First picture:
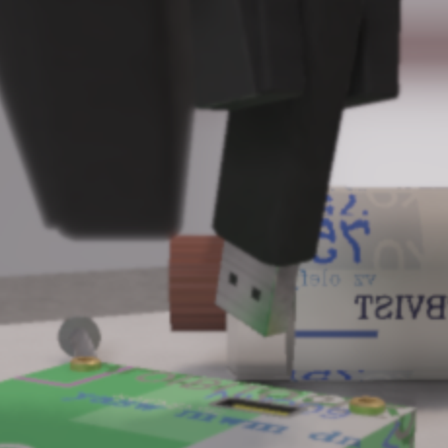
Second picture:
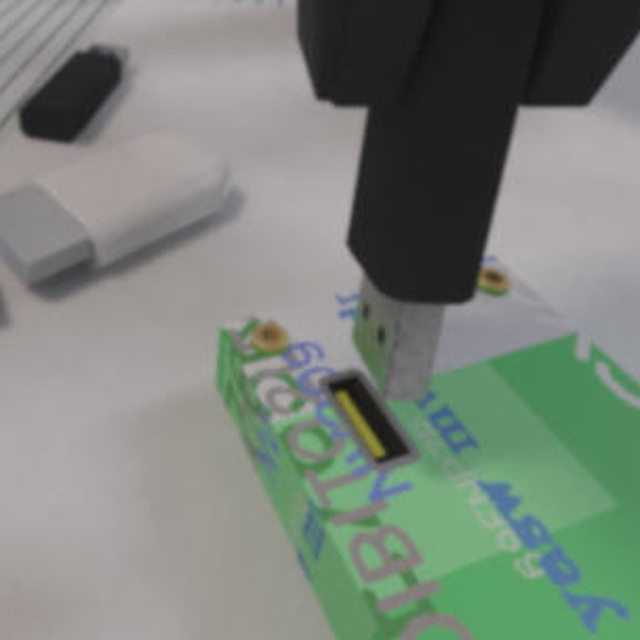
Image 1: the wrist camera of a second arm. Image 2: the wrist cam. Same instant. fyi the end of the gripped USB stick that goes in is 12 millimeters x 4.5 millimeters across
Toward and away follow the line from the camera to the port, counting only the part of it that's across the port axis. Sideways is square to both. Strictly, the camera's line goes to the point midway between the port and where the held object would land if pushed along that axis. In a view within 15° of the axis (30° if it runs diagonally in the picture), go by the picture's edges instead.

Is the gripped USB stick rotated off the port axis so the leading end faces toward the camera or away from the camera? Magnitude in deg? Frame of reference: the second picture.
17 degrees toward
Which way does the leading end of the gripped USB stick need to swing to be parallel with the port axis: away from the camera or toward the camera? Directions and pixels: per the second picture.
Away
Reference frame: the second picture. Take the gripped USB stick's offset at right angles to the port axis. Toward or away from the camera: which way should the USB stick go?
Away from the camera
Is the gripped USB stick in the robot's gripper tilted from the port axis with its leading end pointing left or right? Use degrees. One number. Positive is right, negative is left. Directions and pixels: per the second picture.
4
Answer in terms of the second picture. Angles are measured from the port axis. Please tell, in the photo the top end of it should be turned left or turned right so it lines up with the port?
right
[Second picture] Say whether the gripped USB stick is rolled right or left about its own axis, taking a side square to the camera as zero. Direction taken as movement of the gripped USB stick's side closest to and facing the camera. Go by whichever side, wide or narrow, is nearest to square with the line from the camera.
Right
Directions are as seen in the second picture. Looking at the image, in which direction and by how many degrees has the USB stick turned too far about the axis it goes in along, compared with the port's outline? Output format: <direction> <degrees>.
clockwise 18
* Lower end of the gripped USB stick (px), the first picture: [250, 318]
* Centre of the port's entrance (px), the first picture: [257, 406]
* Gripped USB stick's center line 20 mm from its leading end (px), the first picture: [271, 191]
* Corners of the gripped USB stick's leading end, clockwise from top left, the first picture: [214, 304], [237, 299], [287, 333], [264, 339]
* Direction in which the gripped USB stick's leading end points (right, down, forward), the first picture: [-0.16, 0.87, 0.47]
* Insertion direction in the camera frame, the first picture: [-0.01, 0.98, 0.22]
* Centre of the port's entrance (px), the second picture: [366, 416]
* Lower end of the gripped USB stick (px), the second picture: [385, 369]
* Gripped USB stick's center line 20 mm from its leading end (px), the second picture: [417, 201]
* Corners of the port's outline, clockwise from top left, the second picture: [325, 383], [356, 374], [412, 453], [377, 465]
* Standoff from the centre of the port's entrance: 12.8 mm
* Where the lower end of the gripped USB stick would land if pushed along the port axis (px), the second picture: [364, 436]
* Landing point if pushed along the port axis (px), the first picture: [250, 402]
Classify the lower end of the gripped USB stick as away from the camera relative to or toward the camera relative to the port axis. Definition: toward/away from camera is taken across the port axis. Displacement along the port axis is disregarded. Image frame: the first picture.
Away
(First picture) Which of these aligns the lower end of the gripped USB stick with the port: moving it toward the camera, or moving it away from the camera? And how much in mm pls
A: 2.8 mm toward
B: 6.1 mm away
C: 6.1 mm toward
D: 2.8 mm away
A
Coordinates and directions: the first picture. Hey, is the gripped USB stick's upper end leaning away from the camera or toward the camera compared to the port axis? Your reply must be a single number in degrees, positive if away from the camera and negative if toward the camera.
-16
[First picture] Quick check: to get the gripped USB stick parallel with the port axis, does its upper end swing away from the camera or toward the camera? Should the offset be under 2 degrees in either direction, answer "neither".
Away
